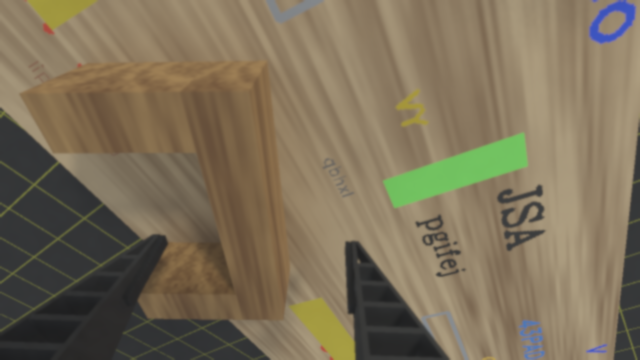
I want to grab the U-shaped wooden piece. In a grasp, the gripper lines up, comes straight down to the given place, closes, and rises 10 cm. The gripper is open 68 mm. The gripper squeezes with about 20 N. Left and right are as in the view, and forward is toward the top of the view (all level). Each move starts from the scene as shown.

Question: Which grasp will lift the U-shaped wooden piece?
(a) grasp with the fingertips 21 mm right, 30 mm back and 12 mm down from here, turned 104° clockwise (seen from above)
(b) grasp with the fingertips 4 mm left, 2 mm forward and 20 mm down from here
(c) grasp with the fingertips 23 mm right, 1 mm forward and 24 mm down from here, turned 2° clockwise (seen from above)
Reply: (b)
